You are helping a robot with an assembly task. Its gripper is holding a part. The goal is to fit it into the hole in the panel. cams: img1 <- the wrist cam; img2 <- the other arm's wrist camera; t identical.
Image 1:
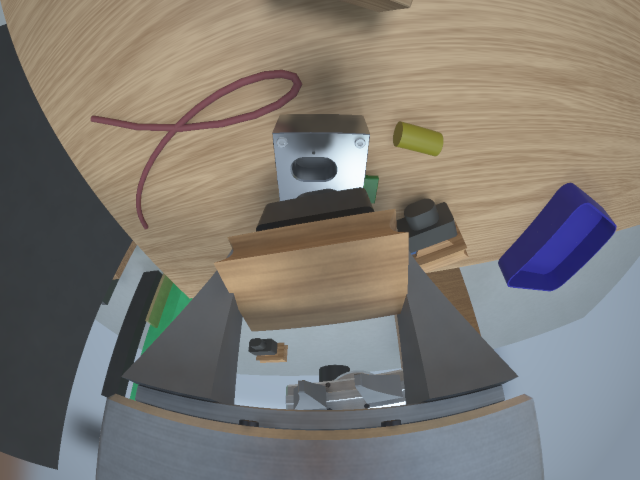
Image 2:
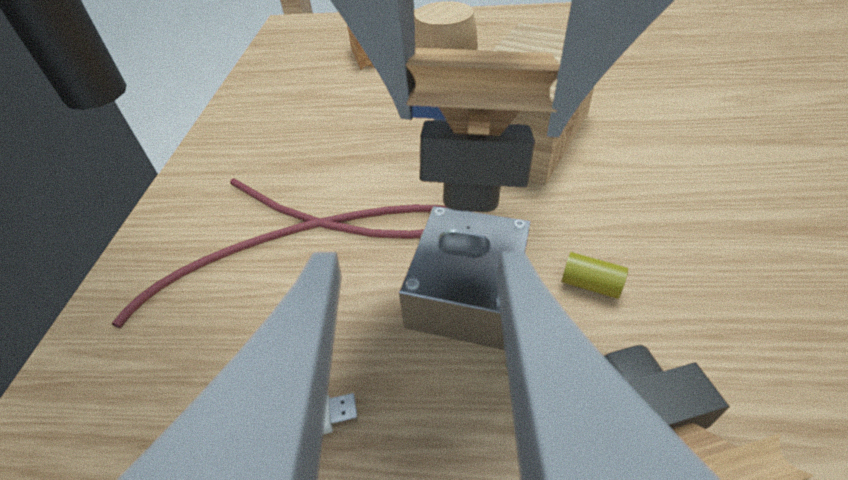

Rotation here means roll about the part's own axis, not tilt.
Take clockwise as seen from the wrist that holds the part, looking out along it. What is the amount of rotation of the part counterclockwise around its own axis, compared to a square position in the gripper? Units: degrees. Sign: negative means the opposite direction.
11

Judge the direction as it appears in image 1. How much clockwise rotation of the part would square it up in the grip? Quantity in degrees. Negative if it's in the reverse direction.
11

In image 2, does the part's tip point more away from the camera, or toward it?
Away

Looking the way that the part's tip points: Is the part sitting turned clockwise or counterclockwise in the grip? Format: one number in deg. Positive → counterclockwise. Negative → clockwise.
11
